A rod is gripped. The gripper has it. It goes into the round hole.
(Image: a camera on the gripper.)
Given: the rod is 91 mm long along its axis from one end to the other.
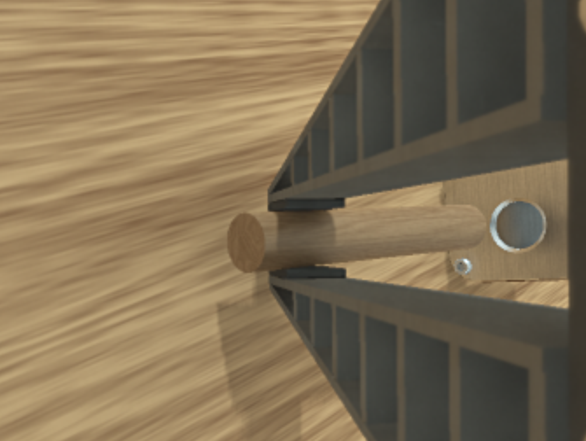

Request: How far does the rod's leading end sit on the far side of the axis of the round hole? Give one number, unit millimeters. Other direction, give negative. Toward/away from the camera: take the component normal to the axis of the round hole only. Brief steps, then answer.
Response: Tip at (465, 226), round hole at (517, 225)
Gap along the axis ≈ 25.3 mm
Pushed straight in, it lands at (502, 225)
Its miss has a component of 14.7 px away from the camera
Scale that way ≈ 2.93 px/mm
Offset = 14.7 / 2.93 = 5.0 mm
So: 5.0

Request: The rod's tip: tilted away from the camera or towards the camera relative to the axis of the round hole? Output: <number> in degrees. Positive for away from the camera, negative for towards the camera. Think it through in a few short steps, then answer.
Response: Tip at (465, 226)
50 mm back along its center line: (361, 234)
If it were straight, that would be at (370, 230)
The difference has a component of 9.7 px away from the camera
At about 3.02 px/mm, that's 9.7 / 3.02 = 3.2 mm
Its rear end leans asin(3.2 / 50) = 4° that way, so its tip points towards the camera
So: -4
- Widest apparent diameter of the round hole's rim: 49 px
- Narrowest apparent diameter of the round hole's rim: 48 px
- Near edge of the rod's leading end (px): (486, 226)
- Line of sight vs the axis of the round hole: 24°
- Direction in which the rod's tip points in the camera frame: [0.82, -0.07, 0.57]
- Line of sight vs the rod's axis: 32°
